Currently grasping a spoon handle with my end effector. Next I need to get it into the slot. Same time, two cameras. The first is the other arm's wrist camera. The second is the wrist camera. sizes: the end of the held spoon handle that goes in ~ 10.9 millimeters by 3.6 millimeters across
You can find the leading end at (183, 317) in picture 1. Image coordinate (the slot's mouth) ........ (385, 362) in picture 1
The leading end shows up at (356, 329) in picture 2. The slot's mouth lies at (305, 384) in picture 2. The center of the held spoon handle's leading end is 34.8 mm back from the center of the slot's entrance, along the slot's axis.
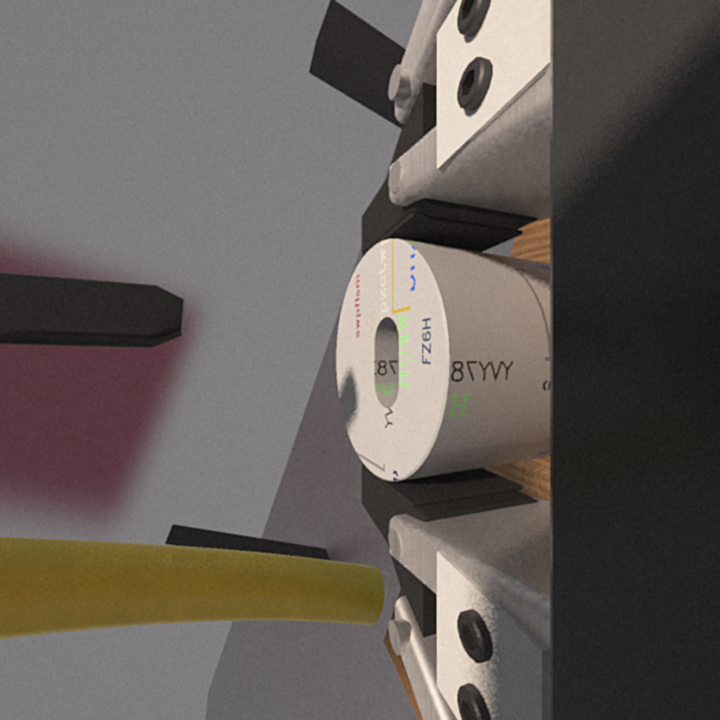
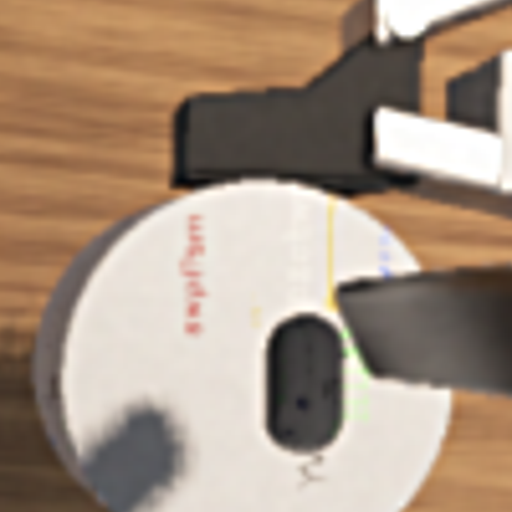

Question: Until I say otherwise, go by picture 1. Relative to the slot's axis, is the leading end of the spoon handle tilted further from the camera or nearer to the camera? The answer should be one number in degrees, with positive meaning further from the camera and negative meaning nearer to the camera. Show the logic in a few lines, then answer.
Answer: If it were straight, the spoon handle would be seen about 93° from end-on
It's seen about 95° from end-on
Its back end leans 95 - 93 = 2° further from the camera, so its leading end points nearer to the camera
So: -2
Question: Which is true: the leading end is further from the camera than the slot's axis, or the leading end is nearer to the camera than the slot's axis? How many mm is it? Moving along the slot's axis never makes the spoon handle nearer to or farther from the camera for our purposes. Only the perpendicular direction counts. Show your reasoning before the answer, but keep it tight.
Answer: Picture 1: leading end at (183, 317), slot at (385, 362)
Picture 2: leading end at (356, 329), slot at (305, 384)
Let g be the gap along the axis, d the offset away from picture 1's camera, and s the offset downward in picture 1
s ≈ -7.1 mm
In picture 1 it looks 32.1 mm out along the axis: 0.89 g + 0.46 d + 0.03 s = 32.1
In picture 2 it looks 3.9 mm out along the axis: 0.23 g - 0.96 d + 0.14 s = 3.9
Solving: g = 34.7 mm, d = 3.2 mm
So: 3.2 mm further
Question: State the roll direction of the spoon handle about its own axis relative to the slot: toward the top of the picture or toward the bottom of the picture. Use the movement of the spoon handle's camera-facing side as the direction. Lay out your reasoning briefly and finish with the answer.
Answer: Across its leading end, its midline runs from (181, 335) to (184, 300)
Matched to the slot, that would run from (182, 337) to (183, 296)
So it's rolled about 26° toward the top of the picture
So: up
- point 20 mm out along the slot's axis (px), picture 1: (280, 362)
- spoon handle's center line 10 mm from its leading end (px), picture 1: (108, 313)
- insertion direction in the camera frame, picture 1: [0.92, 0.00, 0.40]
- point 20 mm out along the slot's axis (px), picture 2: (346, 393)
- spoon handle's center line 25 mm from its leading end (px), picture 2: (418, 330)
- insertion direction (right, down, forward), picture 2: [-0.36, -0.04, 0.93]
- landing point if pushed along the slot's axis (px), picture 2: (283, 323)
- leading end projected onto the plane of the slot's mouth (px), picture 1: (379, 325)
